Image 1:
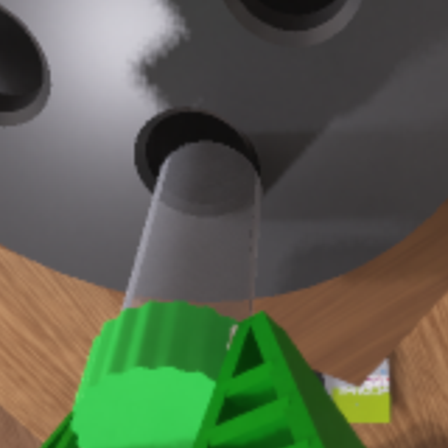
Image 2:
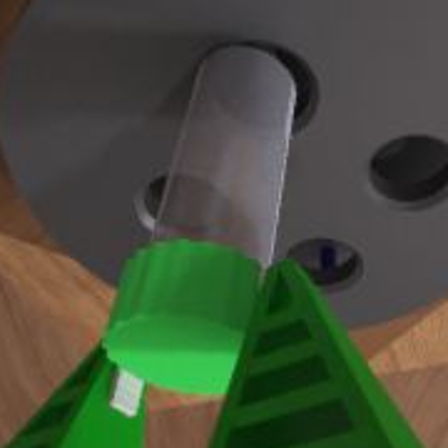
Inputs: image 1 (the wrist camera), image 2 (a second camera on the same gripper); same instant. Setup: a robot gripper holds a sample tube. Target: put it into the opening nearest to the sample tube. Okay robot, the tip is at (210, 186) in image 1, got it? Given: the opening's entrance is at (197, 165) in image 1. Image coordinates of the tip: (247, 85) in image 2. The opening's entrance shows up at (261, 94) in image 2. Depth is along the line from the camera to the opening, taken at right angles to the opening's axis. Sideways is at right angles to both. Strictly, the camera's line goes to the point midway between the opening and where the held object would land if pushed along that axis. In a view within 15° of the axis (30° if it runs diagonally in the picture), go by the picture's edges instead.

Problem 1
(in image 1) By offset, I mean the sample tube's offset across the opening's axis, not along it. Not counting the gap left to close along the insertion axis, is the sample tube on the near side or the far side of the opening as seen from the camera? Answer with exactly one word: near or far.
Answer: far

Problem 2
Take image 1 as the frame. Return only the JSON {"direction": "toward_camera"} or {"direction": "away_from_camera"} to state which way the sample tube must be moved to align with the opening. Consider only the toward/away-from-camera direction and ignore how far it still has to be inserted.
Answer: {"direction": "toward_camera"}

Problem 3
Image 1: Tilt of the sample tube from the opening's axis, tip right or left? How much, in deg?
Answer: Left, 2°

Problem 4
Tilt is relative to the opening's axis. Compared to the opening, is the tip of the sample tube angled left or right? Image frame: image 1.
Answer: Left.

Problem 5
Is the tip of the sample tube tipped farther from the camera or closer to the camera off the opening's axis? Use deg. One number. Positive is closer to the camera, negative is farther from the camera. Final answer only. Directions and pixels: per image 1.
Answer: -5

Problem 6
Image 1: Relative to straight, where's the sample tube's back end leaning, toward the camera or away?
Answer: It's leaning toward the camera.
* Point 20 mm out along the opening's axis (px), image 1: (177, 234)
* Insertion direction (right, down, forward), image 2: [-0.02, -0.79, 0.61]
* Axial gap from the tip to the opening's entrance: 2 mm
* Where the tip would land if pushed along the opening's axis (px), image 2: (248, 79)
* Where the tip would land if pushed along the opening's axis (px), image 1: (212, 180)

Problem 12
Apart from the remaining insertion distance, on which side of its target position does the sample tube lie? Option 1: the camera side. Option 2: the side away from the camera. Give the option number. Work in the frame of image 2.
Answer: 1

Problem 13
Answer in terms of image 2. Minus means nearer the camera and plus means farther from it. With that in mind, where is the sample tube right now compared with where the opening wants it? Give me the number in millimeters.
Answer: -3 mm

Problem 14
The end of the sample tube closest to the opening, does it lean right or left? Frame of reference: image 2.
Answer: It leans right.

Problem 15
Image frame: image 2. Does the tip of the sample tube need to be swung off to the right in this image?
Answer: No.
